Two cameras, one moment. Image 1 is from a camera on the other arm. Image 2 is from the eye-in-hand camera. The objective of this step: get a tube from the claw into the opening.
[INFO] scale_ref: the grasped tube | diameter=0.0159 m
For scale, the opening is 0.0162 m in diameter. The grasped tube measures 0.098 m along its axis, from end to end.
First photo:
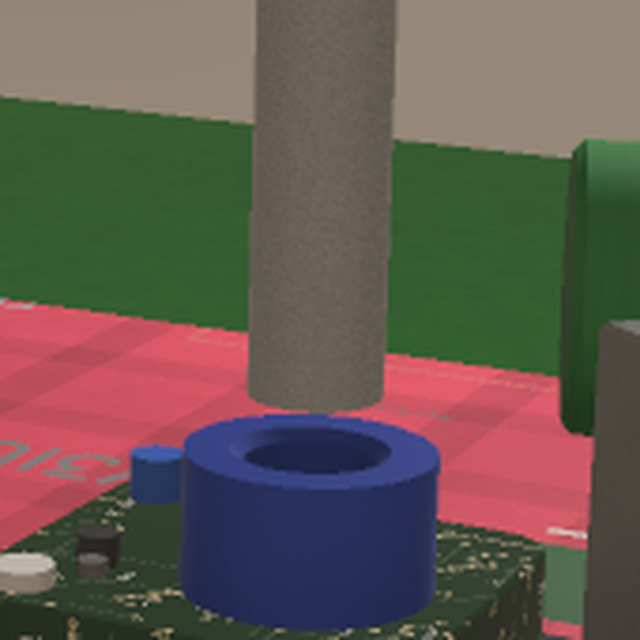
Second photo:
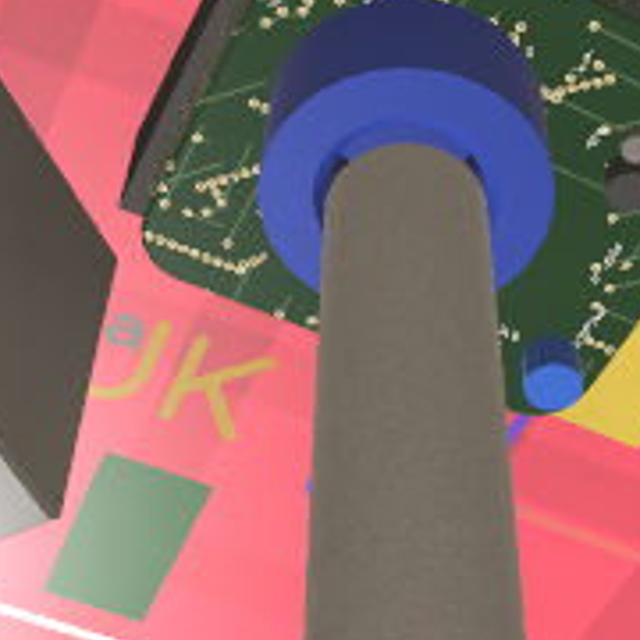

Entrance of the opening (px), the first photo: [311, 449]
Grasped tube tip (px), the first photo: [315, 392]
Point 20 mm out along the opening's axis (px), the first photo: [317, 283]
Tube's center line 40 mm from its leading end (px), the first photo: [325, 52]
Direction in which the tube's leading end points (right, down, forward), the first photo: [-0.03, 0.98, 0.21]
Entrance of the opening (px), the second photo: [406, 197]
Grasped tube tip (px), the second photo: [406, 213]
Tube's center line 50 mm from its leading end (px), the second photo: [412, 555]
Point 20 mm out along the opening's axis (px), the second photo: [406, 309]
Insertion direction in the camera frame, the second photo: [-0.01, -0.76, 0.64]
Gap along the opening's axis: 7.8 mm
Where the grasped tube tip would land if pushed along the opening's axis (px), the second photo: [406, 173]
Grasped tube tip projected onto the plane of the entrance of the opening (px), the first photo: [312, 456]

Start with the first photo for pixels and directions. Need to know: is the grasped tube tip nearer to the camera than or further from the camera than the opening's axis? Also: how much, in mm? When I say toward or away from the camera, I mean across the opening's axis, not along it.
Nearer, 2.9 mm

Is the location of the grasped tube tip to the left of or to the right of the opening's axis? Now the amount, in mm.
Right, 0.2 mm

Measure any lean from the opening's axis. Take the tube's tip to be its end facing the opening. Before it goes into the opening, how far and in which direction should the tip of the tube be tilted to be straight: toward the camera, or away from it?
1.7° toward the camera

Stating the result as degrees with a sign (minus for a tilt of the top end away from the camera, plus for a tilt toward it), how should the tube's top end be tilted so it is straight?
-1.7°
